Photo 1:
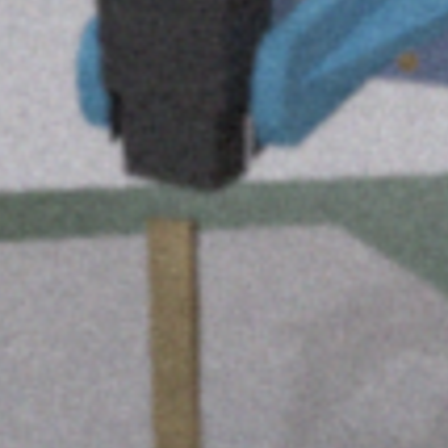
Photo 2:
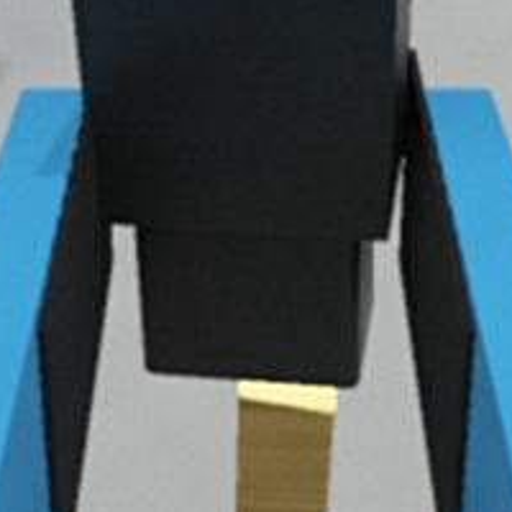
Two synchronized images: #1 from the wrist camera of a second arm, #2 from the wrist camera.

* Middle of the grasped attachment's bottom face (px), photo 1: [187, 174]
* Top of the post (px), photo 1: [172, 219]
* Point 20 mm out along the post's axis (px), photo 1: [169, 103]
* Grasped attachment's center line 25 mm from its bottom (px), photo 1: [185, 29]
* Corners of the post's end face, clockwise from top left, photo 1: [144, 219], [153, 214], [200, 219], [191, 223]
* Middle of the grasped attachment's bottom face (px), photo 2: [262, 336]
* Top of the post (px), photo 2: [287, 395]
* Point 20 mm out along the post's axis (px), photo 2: [296, 212]
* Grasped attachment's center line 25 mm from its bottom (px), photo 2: [254, 65]
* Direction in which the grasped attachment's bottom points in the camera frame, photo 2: [0.03, 0.88, 0.47]
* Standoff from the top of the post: 7.8 mm
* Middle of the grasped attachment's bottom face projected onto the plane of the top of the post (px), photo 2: [259, 403]
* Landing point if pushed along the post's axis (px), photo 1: [188, 219]
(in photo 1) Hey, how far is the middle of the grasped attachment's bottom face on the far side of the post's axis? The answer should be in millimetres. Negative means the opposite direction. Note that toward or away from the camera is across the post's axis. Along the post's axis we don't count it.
0.2
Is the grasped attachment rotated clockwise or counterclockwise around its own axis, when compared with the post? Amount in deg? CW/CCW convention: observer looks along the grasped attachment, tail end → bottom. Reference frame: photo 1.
Clockwise, 7°
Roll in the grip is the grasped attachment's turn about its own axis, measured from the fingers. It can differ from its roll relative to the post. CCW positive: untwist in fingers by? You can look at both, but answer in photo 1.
+9°
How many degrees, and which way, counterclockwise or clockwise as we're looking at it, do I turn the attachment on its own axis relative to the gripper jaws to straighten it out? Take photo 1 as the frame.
9 degrees counterclockwise
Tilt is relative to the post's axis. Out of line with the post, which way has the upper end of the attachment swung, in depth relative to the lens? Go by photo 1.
Toward the lens
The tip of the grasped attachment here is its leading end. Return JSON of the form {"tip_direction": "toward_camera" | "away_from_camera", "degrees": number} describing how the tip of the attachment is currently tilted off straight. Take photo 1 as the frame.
{"tip_direction": "away_from_camera", "degrees": 8}
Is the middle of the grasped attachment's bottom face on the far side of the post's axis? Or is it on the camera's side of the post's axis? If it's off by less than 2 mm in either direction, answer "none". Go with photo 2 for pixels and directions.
none
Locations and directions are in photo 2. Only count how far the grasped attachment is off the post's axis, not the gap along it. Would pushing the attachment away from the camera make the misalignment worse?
No
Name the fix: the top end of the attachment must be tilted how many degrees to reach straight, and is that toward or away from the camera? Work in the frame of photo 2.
7 degrees toward the camera
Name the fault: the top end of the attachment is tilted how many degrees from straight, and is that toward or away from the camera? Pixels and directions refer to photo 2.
7 degrees away from the camera
